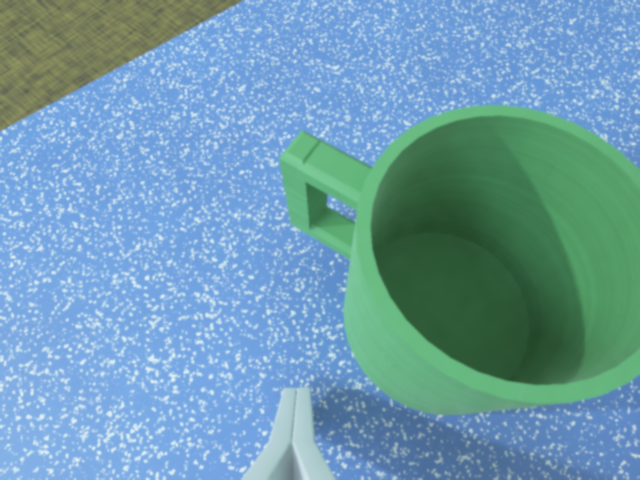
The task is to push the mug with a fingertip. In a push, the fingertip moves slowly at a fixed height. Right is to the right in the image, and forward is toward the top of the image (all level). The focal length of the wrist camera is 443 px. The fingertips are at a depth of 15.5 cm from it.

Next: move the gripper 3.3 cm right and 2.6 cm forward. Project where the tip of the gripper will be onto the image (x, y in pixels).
[388, 332]

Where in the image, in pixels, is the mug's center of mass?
[444, 280]

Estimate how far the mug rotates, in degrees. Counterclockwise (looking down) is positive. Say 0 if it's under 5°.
0
